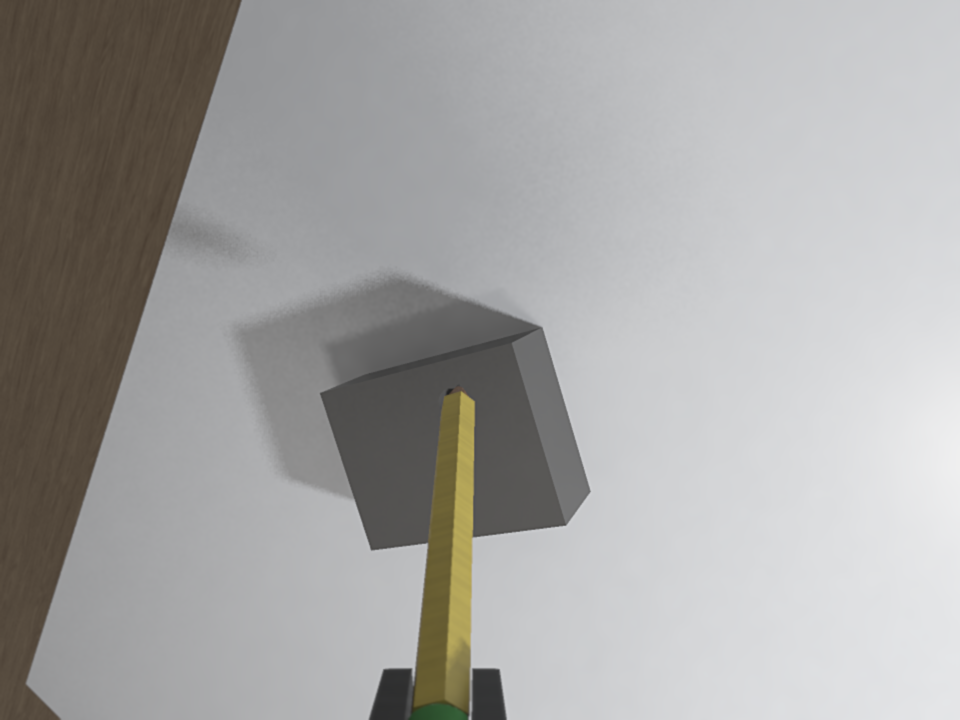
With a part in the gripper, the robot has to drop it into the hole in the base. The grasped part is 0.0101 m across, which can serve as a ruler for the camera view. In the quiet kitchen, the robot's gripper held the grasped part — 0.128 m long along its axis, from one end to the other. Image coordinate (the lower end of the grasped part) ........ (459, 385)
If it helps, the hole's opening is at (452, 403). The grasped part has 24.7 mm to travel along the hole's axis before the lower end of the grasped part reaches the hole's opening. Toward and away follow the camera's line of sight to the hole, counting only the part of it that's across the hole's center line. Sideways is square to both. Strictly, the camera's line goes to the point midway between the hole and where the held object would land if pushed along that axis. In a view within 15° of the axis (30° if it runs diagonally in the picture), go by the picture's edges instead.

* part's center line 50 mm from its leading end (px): (453, 480)
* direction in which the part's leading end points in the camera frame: [0.00, -0.42, 0.91]
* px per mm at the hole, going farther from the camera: 2.5
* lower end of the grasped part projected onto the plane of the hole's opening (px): (491, 367)
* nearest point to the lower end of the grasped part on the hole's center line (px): (417, 424)
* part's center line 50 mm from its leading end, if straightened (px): (368, 436)

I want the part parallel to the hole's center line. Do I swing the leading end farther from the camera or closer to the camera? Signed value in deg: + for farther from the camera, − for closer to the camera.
-14

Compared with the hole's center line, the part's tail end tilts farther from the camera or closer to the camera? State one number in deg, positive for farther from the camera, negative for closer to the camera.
-14

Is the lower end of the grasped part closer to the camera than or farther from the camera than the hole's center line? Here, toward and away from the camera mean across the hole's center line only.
closer

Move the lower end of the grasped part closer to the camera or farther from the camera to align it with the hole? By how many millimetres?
farther, 20 mm

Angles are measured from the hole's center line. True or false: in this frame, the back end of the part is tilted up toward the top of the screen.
False

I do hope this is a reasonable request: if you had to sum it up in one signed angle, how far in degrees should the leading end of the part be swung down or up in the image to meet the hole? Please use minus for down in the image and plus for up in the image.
-23°

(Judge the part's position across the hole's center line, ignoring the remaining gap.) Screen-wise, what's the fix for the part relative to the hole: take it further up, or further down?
Take it further down on the screen.

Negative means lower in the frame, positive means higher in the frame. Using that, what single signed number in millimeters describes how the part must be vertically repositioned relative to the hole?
-4 mm
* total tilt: 26°
